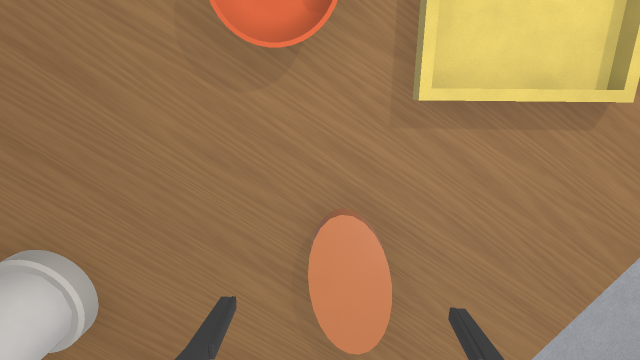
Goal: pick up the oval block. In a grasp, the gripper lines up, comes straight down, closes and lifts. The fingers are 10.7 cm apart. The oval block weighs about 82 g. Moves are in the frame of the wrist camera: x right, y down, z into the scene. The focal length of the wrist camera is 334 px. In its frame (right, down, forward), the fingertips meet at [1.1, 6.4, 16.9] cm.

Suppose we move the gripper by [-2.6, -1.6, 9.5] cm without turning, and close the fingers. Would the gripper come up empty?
Yes.

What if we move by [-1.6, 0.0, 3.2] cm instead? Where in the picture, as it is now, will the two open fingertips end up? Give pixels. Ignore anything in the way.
[223, 282] and [401, 291]

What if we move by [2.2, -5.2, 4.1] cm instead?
[287, 196] and [457, 203]

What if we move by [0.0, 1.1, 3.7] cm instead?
[251, 298] and [425, 307]

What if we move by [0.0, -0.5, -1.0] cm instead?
[231, 299] and [456, 310]

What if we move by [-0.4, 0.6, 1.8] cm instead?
[237, 300] and [428, 309]
